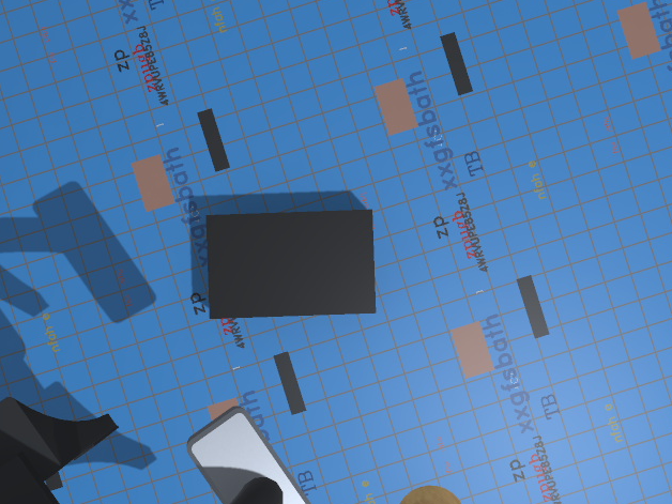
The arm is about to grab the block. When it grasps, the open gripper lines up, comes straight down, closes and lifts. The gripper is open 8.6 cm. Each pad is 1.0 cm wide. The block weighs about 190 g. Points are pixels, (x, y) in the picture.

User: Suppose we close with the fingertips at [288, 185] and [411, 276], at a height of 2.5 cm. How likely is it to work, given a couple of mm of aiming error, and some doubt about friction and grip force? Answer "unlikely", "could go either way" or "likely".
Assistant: unlikely
